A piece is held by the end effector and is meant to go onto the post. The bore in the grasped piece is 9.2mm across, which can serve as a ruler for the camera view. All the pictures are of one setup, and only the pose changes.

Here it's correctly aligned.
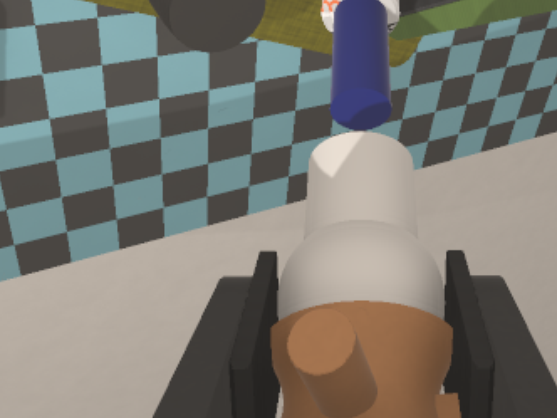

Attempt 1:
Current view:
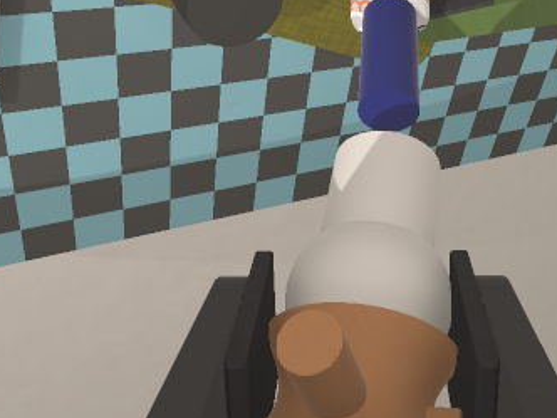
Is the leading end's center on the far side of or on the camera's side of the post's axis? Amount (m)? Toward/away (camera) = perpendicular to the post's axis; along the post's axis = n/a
0.0000 m

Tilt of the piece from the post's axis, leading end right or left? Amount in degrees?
6° right

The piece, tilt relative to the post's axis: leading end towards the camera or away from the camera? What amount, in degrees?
1° towards
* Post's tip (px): x=388, y=111
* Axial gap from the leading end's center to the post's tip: 0.0093 m
